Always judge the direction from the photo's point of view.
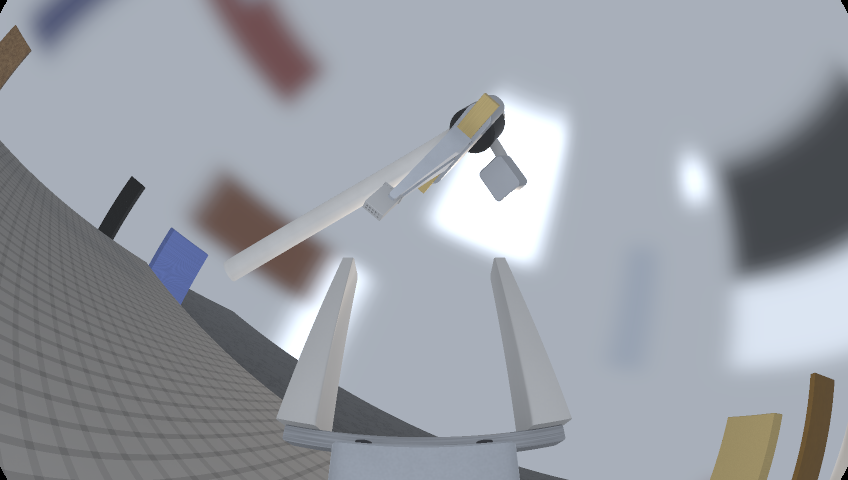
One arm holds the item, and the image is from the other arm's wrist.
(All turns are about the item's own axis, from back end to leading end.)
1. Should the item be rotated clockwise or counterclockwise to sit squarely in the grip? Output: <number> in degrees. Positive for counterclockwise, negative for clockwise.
-3
